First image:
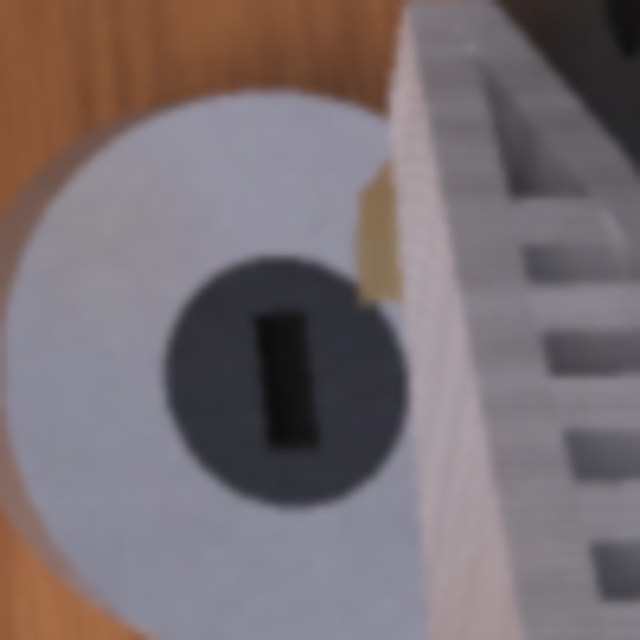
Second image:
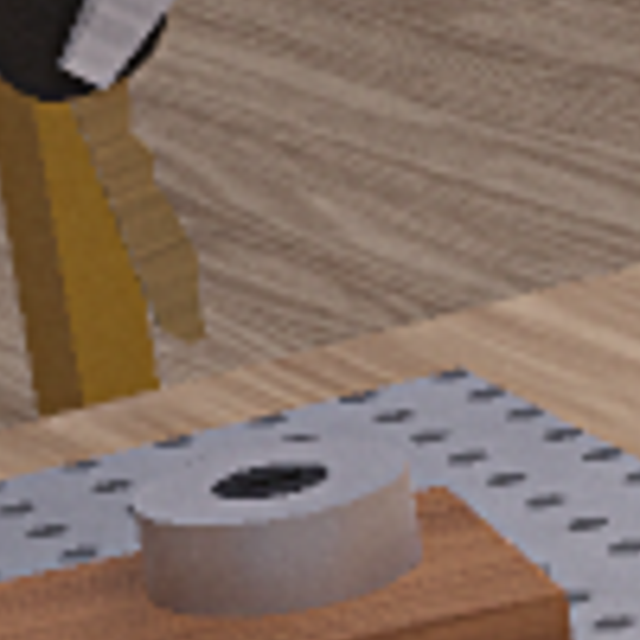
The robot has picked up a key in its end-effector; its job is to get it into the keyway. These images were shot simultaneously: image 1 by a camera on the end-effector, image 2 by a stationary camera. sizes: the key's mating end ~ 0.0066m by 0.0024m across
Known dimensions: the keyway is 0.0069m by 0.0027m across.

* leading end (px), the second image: [196, 337]
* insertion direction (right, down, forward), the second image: [0.16, 0.96, 0.23]

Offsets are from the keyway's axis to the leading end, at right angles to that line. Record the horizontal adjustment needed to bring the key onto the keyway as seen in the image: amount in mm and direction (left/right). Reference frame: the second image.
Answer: 5.3 mm right

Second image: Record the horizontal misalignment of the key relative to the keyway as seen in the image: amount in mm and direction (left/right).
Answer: 5.3 mm left
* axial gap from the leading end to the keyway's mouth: 17.0 mm
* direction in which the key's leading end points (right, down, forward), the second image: [0.34, 0.87, 0.37]
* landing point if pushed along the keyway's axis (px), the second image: [221, 492]
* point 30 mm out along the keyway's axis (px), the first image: [513, 419]

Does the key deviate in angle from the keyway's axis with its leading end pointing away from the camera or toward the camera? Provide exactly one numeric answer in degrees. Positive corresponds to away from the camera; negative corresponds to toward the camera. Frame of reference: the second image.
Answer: 9

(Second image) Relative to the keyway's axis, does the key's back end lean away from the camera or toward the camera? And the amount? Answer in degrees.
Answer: toward, 9°

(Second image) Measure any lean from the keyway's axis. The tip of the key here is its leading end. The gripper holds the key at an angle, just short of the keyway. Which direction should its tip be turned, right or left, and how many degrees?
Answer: Left, 11 degrees

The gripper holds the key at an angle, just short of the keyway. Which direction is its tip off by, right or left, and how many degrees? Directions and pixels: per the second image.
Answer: Right, 11 degrees
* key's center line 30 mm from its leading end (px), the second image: [98, 85]
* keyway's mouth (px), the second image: [270, 481]
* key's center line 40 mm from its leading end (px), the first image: [628, 41]
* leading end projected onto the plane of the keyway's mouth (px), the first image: [271, 273]
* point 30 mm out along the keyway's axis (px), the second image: [226, 206]
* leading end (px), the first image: [385, 279]
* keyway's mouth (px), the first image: [286, 380]

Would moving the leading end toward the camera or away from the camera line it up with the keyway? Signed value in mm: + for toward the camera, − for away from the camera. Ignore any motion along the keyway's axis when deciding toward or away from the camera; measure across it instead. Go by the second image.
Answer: -1.2

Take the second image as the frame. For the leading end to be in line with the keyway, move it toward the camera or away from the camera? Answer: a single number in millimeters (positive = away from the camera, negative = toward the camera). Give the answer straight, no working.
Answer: 1.2
